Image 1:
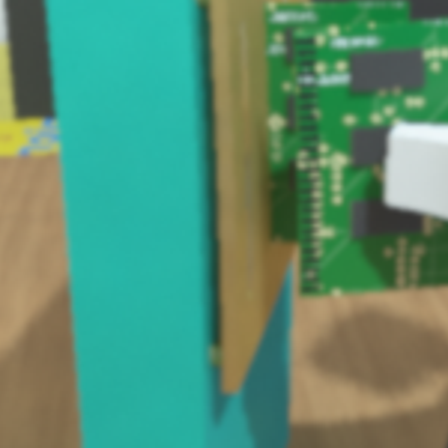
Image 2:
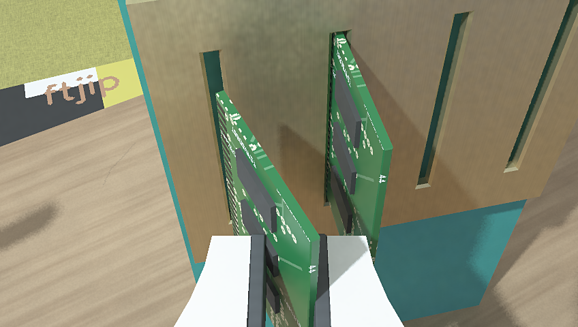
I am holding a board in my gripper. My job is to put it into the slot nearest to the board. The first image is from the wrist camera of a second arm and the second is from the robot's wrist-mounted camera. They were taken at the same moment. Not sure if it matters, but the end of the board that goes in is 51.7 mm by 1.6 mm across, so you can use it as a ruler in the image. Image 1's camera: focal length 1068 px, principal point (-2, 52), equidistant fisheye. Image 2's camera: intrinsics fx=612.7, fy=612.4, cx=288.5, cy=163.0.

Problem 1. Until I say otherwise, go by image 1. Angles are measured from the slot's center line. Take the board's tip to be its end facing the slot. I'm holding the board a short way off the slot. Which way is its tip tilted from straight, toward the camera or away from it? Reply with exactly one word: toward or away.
toward
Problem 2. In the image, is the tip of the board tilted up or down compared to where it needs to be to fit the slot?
down
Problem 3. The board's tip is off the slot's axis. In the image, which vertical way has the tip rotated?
Down
